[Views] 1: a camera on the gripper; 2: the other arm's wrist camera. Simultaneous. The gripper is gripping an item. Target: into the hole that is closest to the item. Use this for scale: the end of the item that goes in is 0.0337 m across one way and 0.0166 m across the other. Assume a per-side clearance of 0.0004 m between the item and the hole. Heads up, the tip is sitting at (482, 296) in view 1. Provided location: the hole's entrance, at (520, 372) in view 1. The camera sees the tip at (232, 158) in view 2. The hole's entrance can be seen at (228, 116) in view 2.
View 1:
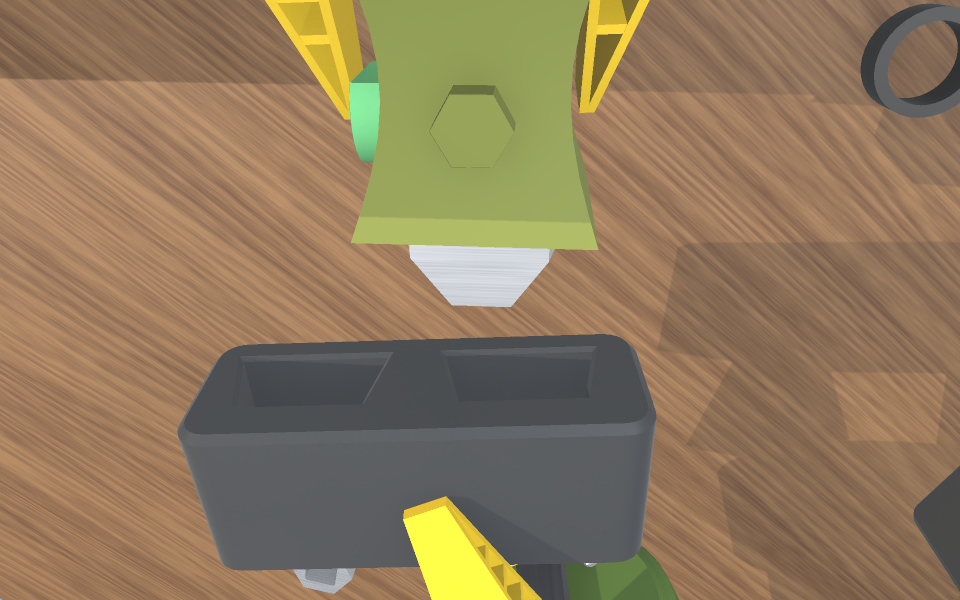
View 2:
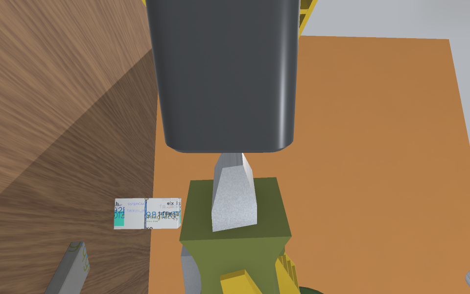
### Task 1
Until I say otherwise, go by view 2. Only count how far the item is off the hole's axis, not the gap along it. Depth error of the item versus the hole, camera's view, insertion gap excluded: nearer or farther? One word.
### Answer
farther
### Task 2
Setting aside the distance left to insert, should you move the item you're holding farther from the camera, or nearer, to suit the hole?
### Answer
Nearer
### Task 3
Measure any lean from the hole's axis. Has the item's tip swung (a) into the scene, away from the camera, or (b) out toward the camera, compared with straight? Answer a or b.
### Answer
a
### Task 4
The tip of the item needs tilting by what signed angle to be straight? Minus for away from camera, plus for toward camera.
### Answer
+2°
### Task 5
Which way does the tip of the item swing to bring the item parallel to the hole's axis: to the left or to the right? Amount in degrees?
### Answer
0°
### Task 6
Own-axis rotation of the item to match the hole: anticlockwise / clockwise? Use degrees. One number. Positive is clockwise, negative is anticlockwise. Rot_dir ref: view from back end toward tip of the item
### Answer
-4
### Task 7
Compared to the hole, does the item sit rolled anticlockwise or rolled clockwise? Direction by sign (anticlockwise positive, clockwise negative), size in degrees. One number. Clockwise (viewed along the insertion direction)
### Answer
-4
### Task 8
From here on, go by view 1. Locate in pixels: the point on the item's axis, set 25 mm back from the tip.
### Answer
(481, 184)
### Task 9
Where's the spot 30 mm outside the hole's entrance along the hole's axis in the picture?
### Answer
(518, 253)
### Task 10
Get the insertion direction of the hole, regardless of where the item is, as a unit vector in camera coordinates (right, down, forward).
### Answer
[0.04, 0.86, 0.51]
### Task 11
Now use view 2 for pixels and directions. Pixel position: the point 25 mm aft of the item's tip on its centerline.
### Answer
(234, 211)
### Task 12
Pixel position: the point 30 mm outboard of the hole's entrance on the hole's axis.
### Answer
(231, 190)
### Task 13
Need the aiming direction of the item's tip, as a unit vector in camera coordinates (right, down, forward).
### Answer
[-0.03, -0.91, -0.42]
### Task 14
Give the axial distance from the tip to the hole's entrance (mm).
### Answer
20
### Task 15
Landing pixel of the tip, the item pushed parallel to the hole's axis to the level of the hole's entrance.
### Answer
(230, 108)
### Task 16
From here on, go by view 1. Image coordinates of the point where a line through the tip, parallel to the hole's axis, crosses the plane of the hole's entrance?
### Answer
(485, 374)
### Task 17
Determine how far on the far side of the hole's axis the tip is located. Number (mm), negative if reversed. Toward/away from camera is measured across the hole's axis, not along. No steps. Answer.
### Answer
0
